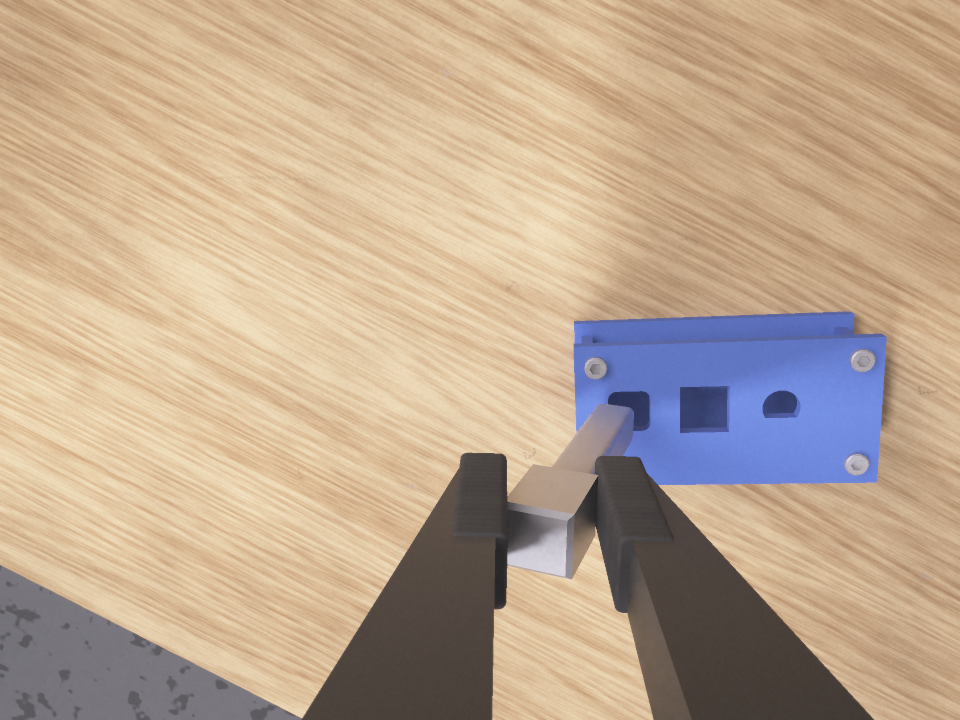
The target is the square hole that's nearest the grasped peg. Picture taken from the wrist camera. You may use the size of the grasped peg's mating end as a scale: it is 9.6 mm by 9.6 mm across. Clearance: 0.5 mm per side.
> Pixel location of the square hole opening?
(629, 411)

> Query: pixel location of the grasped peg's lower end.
(613, 423)

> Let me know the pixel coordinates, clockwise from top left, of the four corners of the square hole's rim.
(607, 392), (650, 390), (650, 430), (608, 431)

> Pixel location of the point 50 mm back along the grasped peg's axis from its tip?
(553, 515)

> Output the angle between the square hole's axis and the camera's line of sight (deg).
19°

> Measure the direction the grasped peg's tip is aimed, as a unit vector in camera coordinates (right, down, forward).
[0.37, -0.29, 0.88]

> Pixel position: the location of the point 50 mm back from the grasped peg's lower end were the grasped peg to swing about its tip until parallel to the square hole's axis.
(624, 513)

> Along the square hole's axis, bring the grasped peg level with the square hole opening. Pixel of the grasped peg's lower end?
(612, 411)

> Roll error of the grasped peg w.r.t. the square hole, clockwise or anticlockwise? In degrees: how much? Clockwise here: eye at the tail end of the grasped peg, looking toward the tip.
clockwise, 4°

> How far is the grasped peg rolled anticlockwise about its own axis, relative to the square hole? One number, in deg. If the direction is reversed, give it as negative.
-4

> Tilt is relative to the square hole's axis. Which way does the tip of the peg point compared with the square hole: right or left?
Right

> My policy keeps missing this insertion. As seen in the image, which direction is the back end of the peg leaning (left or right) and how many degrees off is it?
Left, 16 degrees

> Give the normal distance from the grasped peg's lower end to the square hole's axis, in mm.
4.2 mm
